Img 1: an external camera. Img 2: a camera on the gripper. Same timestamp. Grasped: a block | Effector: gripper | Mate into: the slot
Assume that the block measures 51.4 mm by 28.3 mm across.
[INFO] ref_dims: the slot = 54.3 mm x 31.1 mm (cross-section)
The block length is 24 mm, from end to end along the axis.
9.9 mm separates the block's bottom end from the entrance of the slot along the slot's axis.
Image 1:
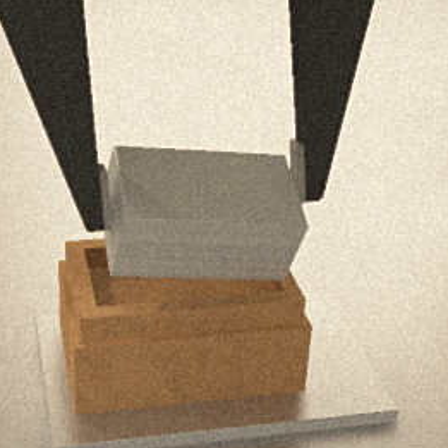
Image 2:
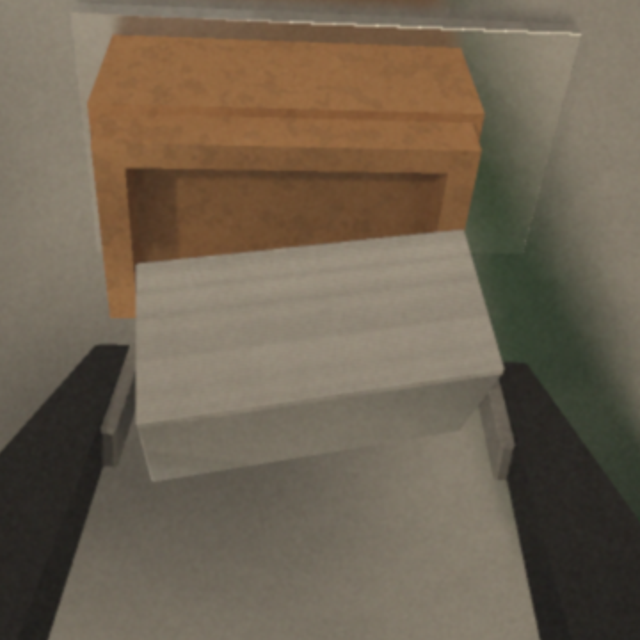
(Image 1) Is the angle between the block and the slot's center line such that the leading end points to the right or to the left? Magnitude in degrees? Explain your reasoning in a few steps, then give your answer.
Leading end at (190, 241)
20 mm back along its center line: (207, 193)
If it were straight, that would be at (193, 180)
The difference has a component of 14.1 px to the right
At about 3.56 px/mm, that's 14.1 / 3.56 = 4.0 mm
Its rear end leans asin(4.0 / 20) = 12° that way, so its leading end points to the left
Answer: 12° left

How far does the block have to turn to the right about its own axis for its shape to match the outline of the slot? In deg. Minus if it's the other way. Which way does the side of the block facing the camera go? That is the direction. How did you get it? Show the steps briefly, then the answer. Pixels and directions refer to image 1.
Across its leading end, its midline runs from (105, 238) to (271, 243)
Matched to the slot, that would run from (105, 238) to (271, 243)
So it's rolled about 0°
Answer: 0

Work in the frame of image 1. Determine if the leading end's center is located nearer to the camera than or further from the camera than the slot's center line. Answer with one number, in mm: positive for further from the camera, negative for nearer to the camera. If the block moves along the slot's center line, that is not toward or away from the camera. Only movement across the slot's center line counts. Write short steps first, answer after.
Image 1: leading end at (190, 241), slot at (180, 269)
Image 2: leading end at (300, 284), slot at (287, 238)
Let g be the gap along the axis, d the offset away from image 1's camera, and s the offset to the right in image 1
s ≈ 2.5 mm
In image 1 it looks 8.1 mm out along the axis: 0.84 g + 0.54 d = 8.1
In image 2 it looks 7.7 mm out along the axis: 0.69 g - 0.69 d + 0.2 s = 7.7
Solving: g = 10.0 mm, d = -0.5 mm
Answer: -0.5

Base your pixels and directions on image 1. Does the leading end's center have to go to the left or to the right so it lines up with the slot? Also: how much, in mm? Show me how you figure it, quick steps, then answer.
Leading end at (190, 241), slot at (180, 269)
Gap along the axis ≈ 9.9 mm
Pushed straight in, it lands at (189, 270)
Its miss has a component of 8.4 px to the right
Scale that way ≈ 3.38 px/mm
Offset = 8.4 / 3.38 = 2.5 mm
Answer: 2.5 mm left

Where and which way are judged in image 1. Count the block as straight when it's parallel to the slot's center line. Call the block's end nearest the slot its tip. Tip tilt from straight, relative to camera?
16° away from the camera.

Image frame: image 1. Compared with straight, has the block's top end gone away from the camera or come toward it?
Toward
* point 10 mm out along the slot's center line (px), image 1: (182, 240)
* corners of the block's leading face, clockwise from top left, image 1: (100, 203), (261, 210), (282, 279), (111, 276)
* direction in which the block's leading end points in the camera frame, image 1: [-0.22, 0.72, 0.66]
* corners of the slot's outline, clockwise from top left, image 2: (124, 167), (448, 173), (424, 298), (136, 299)
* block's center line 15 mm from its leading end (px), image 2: (313, 372)
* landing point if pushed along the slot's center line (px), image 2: (299, 242)
